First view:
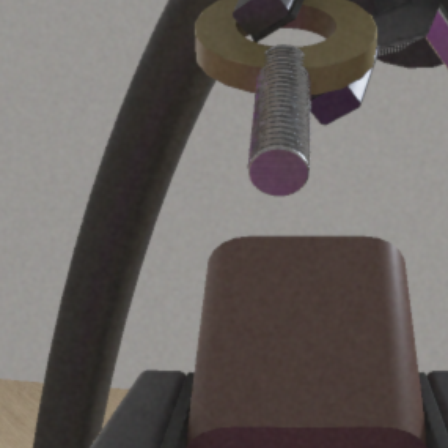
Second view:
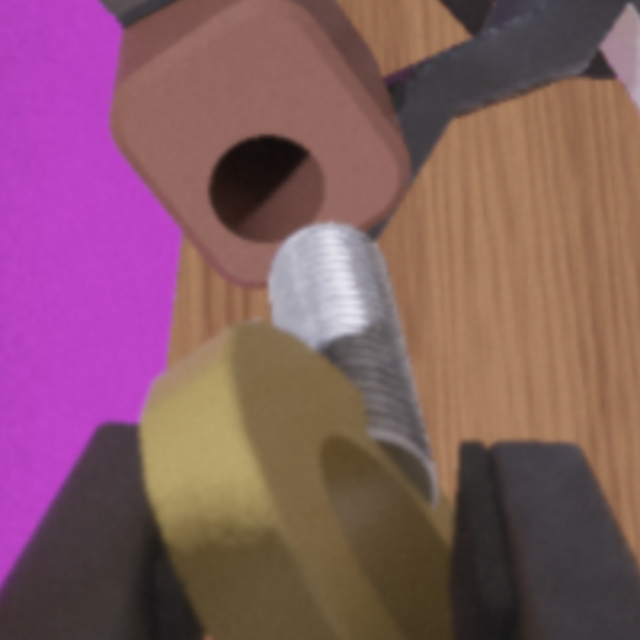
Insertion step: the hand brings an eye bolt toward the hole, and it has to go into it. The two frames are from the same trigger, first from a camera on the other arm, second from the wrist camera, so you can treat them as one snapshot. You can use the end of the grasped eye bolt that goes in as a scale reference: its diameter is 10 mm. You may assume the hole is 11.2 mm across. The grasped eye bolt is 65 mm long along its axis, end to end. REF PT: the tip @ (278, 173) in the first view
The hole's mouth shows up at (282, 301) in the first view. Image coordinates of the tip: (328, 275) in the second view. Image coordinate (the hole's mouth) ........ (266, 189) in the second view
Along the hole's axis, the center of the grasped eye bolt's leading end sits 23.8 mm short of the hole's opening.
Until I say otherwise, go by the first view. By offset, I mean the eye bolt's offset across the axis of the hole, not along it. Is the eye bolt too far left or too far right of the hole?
left
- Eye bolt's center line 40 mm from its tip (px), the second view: (371, 544)
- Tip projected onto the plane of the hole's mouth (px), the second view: (310, 172)

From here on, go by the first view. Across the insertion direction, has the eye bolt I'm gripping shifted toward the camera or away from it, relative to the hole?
It has shifted toward the camera.
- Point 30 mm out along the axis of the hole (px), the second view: (282, 328)
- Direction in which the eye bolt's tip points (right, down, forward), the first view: [0.00, 0.65, -0.76]
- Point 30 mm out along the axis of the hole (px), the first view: (286, 171)
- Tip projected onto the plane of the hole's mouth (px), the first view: (274, 278)
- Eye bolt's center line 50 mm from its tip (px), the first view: (286, 29)

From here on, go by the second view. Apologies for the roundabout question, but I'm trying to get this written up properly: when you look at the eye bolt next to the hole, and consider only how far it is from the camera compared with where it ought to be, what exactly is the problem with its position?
It's too close to the camera
